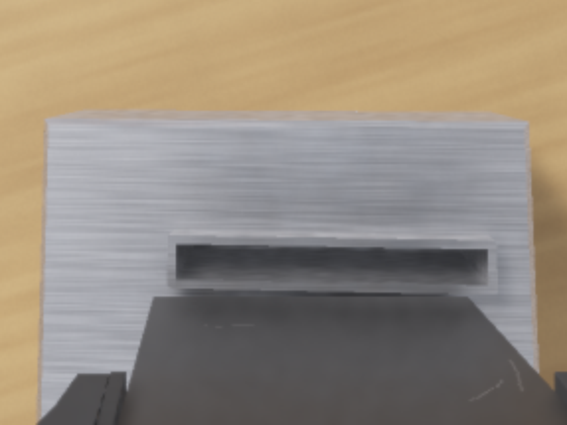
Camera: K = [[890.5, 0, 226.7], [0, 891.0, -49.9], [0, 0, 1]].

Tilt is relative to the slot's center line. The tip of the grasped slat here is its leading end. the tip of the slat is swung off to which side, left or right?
left
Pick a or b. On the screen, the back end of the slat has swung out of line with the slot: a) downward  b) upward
a
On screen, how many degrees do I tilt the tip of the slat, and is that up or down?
2°, down
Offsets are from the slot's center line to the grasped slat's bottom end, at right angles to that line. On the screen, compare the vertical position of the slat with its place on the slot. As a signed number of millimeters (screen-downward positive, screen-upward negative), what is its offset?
+7.8 mm
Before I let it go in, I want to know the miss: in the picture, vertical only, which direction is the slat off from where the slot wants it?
Down
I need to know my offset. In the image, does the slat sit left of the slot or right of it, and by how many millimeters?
Left of it, 3.7 mm
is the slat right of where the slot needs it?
no
